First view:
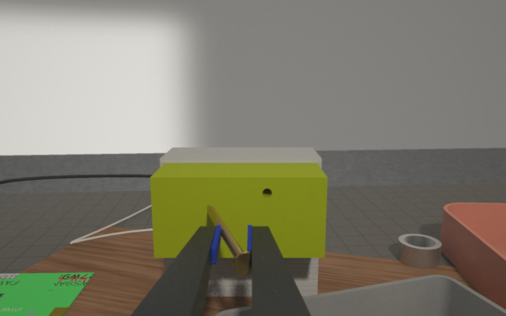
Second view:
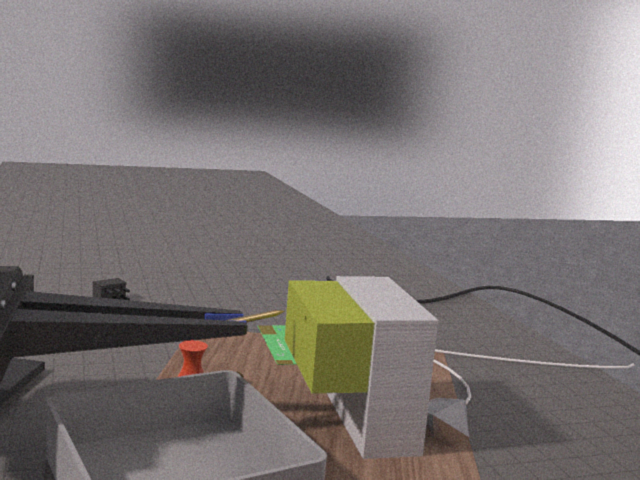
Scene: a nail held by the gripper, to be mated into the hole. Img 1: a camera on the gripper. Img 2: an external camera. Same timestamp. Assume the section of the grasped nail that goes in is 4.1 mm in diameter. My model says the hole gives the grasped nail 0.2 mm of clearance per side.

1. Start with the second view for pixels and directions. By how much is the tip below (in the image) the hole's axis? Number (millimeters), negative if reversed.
-5.0

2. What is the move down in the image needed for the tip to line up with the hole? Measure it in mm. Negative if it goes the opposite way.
5.0
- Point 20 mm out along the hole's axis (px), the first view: (268, 205)
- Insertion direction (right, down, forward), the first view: [0.00, -0.19, 0.98]
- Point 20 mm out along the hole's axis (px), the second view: (271, 319)

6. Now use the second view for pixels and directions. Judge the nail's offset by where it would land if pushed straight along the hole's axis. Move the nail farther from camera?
No

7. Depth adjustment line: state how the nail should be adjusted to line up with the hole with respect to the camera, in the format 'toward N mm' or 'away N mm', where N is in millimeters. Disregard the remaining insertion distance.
toward 27.6 mm
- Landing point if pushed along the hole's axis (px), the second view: (295, 311)
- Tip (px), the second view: (284, 311)
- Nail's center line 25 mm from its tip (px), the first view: (222, 228)
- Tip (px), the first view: (208, 205)
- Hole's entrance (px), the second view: (305, 319)

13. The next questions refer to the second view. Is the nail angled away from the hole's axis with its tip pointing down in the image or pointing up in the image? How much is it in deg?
11° up

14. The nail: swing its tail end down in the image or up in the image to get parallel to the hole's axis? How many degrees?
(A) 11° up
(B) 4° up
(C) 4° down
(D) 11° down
A
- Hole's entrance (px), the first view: (267, 193)
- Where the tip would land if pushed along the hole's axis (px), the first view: (209, 200)

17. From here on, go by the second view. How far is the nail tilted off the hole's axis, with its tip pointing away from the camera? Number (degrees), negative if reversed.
17

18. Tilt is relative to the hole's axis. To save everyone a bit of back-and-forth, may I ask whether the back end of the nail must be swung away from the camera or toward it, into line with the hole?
Away
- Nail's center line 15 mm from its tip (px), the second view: (263, 315)

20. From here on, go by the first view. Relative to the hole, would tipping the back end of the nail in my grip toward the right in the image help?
No

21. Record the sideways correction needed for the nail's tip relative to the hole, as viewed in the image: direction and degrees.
Right, 20°
